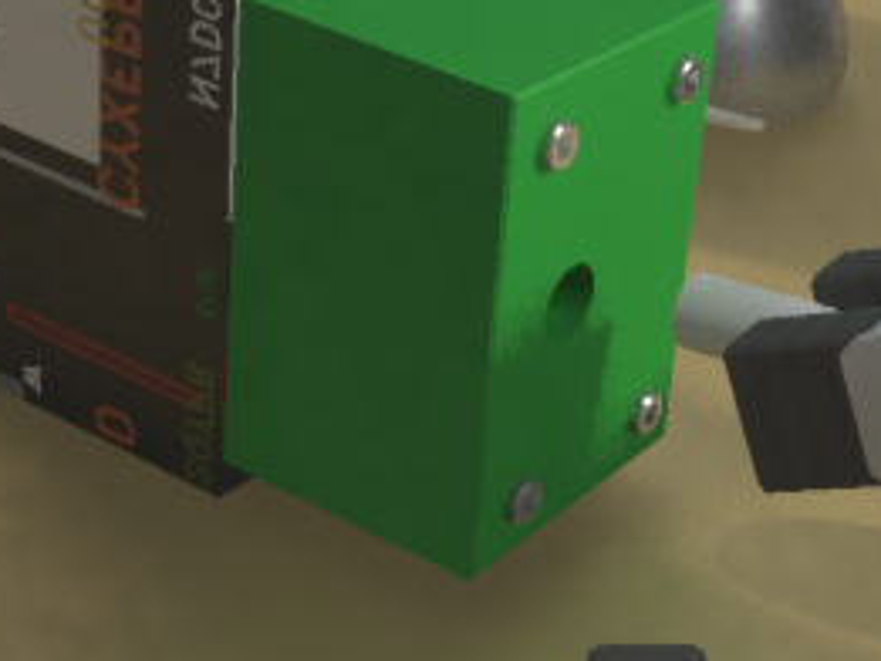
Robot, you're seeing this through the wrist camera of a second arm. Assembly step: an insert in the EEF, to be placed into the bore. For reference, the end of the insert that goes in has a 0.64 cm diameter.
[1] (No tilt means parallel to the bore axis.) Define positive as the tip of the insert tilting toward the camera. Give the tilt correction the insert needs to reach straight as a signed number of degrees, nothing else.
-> 7

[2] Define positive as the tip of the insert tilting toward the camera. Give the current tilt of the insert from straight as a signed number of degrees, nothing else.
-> -7

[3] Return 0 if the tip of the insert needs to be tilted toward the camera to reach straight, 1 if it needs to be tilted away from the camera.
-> 0

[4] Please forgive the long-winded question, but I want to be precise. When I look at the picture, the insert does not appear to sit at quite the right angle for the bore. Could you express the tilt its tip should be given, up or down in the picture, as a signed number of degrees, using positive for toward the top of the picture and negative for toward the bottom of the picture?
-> +5°

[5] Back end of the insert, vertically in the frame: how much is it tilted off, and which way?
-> 5°, up

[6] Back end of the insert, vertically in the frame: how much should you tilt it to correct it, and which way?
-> 5°, down

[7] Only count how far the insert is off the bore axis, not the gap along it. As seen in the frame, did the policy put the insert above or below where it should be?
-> Above

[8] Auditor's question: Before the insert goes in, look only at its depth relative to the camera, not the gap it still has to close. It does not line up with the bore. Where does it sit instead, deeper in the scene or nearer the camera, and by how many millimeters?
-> Deeper in the scene, 2.5 mm
